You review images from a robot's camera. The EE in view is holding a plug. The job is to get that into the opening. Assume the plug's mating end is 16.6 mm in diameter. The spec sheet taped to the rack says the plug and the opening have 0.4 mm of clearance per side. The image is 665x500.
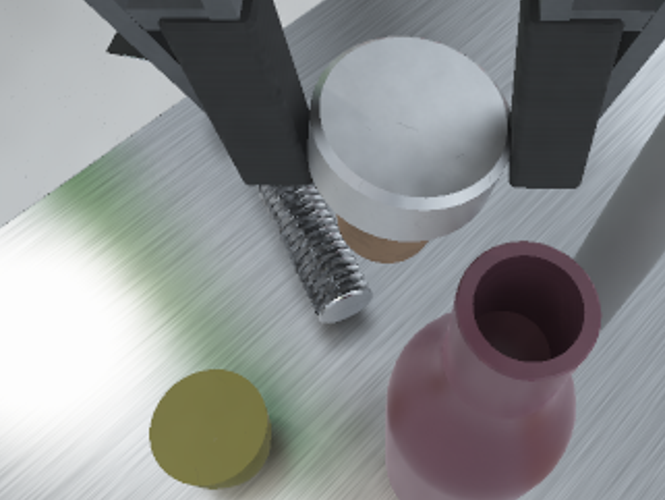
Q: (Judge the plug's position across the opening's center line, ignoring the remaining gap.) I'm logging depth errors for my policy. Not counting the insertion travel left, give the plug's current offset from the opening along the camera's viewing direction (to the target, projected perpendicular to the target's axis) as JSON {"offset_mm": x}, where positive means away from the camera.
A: {"offset_mm": 3.6}

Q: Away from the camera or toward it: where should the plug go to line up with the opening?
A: Toward it

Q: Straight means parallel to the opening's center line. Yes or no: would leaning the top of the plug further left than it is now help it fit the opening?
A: yes

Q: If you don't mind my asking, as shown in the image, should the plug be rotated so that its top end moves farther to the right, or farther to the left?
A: Its top end should move 7° farther to the left.

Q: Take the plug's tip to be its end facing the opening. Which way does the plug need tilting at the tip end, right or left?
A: Right

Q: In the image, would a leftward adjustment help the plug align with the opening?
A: No
